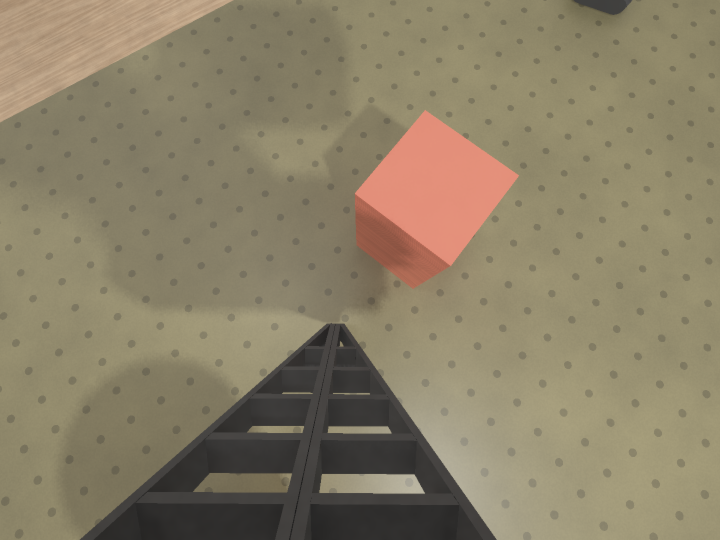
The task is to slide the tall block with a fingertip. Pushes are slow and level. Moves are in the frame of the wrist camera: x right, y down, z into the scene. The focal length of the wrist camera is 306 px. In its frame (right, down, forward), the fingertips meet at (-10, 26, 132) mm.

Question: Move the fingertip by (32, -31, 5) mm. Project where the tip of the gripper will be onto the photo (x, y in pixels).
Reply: (407, 260)

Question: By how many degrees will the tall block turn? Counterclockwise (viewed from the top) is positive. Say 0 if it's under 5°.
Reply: 15

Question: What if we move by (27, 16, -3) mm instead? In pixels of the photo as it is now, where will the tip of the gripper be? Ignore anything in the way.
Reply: (400, 370)

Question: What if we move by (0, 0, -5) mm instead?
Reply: (333, 333)

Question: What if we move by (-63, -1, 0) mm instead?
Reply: (189, 329)
